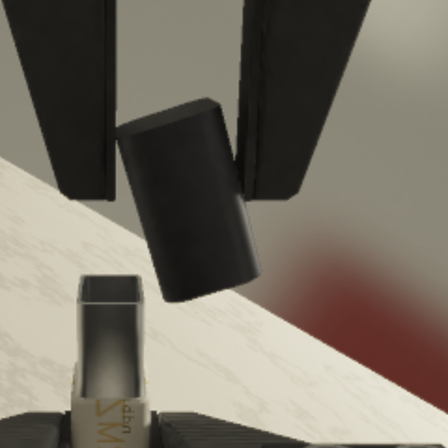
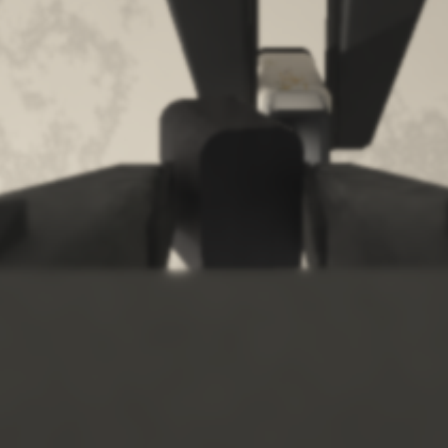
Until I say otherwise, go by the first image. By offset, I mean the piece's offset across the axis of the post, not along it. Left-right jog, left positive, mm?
15.4 mm
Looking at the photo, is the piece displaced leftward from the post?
No
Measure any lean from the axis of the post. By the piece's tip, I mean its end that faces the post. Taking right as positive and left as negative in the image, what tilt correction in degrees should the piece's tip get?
-17°
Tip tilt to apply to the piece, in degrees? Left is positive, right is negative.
+17°
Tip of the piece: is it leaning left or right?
Right.
